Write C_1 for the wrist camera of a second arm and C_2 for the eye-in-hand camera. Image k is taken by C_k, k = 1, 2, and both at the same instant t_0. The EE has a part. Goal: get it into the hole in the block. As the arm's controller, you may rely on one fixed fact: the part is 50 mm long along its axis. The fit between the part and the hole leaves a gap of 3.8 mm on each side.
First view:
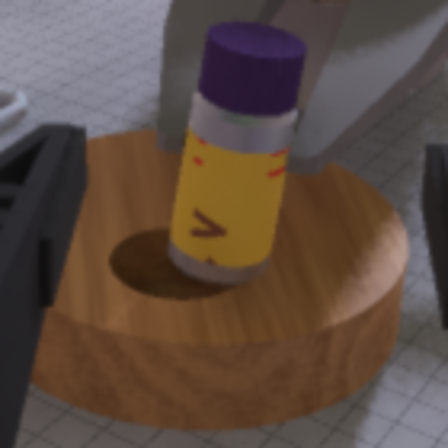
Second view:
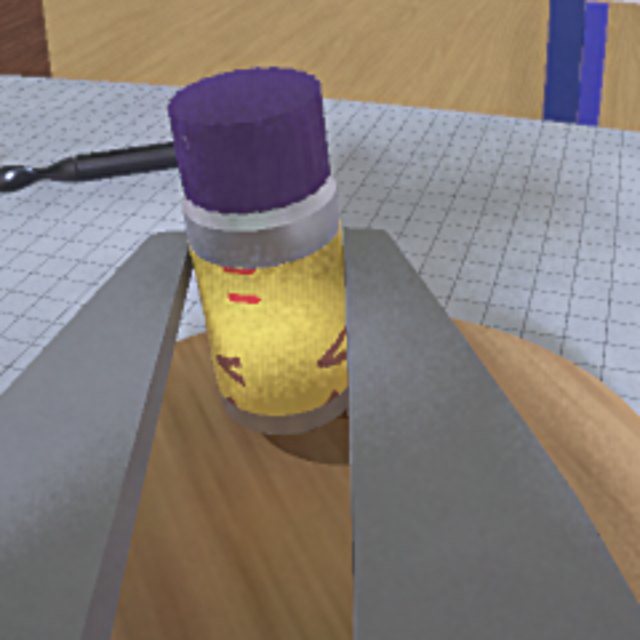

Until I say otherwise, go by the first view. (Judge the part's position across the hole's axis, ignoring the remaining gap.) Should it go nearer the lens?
No
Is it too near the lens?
Yes
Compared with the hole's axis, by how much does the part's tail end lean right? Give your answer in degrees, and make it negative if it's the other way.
5.3
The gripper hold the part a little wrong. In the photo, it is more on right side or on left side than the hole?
Right side
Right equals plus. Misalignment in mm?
8.0 mm
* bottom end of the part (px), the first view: (216, 264)
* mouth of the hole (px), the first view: (177, 262)
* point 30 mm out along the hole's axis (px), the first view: (186, 129)
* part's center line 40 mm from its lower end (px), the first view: (249, 84)
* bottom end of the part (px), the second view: (290, 398)
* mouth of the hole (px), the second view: (344, 404)
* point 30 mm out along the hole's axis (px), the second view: (343, 230)
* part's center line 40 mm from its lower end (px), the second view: (253, 161)
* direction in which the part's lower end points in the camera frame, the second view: [0.12, 0.86, 0.49]
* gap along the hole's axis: 1.2 mm
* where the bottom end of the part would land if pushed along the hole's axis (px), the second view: (291, 405)
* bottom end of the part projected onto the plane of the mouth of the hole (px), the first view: (216, 269)
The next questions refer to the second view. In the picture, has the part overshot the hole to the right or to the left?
It has overshot to the left.
